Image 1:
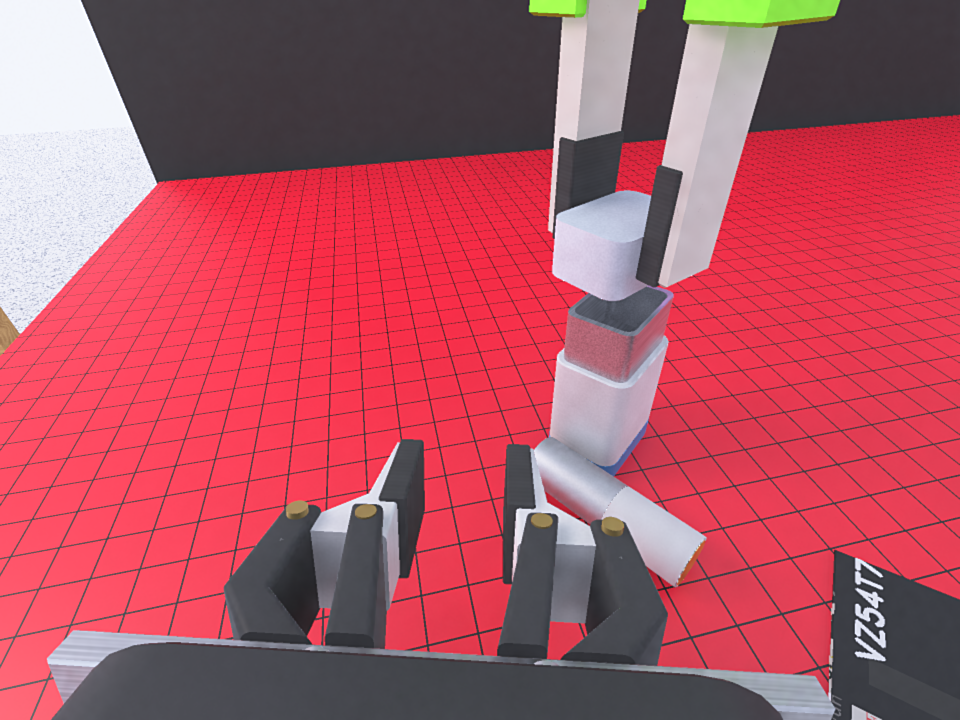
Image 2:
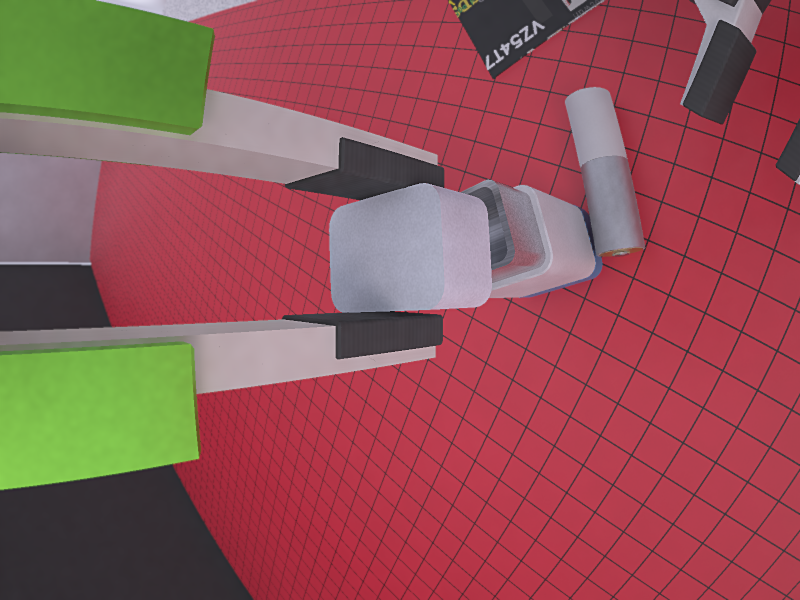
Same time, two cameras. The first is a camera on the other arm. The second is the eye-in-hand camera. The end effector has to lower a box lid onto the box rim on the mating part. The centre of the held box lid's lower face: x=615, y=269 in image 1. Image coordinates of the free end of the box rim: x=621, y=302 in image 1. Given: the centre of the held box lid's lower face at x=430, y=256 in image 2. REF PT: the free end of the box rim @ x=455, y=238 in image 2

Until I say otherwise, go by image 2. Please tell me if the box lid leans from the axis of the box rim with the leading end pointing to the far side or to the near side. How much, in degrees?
0°
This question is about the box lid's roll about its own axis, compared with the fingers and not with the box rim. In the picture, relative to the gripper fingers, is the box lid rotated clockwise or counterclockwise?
It's rotated counterclockwise.
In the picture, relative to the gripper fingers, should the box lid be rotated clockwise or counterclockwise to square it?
It should be rotated clockwise.
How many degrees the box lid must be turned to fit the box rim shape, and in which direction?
12° counterclockwise
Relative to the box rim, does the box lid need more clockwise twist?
No.
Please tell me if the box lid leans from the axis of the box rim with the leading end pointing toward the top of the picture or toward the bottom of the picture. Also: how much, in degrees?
0°
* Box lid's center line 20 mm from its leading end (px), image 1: x=624, y=218
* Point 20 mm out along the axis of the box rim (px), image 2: x=415, y=232
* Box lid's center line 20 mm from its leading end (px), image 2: x=384, y=253
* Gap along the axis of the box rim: 11.3 mm
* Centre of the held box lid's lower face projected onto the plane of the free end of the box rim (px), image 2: x=452, y=258
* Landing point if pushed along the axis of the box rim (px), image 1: x=611, y=294
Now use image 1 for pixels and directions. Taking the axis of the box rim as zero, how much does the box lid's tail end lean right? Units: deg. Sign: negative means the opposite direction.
0
